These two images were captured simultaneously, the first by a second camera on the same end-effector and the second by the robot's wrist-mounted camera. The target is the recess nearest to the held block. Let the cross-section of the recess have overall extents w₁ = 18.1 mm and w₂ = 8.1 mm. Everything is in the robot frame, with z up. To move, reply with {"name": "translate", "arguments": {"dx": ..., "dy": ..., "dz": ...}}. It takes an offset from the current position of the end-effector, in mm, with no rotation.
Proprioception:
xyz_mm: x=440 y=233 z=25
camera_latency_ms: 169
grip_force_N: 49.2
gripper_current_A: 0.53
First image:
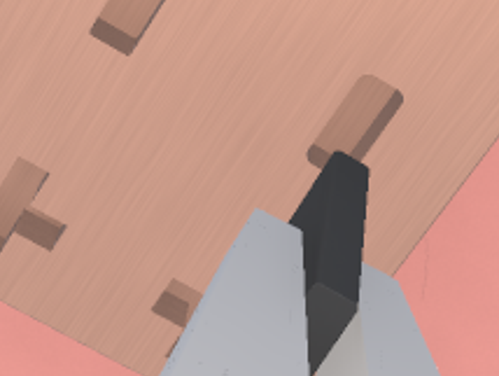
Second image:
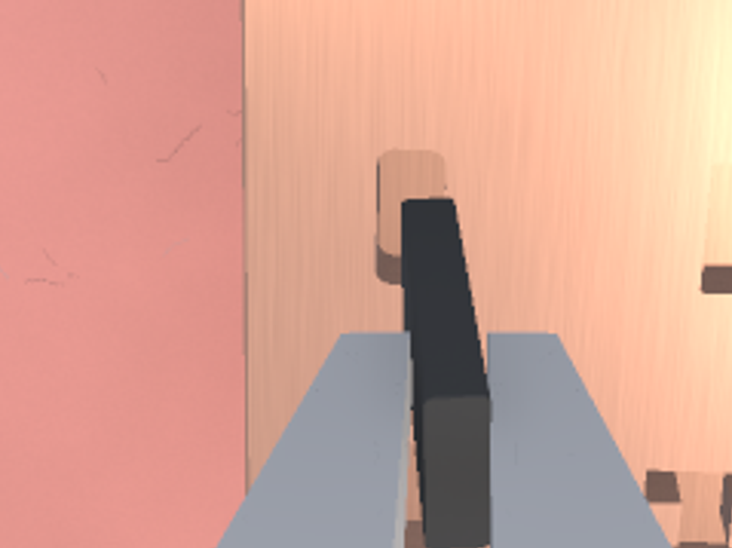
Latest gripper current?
0.53 A
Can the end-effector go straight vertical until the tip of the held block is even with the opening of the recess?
{"name": "translate", "arguments": {"dx": 0, "dy": 0, "dz": -19}}
